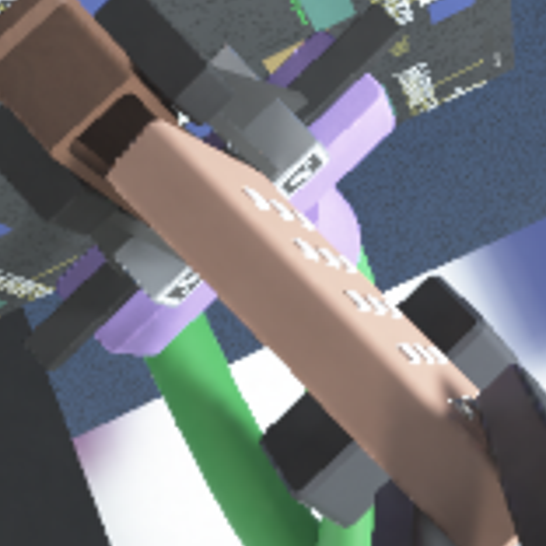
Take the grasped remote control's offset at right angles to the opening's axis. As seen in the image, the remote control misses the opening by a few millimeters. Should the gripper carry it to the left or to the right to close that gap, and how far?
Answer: To the left, 4 mm

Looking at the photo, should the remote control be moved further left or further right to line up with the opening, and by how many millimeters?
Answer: Further left, 4 mm

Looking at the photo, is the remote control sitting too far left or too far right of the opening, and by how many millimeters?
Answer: Too far right, 4 mm

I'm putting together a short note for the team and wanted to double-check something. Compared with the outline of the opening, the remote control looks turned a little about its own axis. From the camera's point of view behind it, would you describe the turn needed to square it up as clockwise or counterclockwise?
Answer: Clockwise

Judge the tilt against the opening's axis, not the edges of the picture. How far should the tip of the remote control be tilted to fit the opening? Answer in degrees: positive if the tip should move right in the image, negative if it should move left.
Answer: +2°
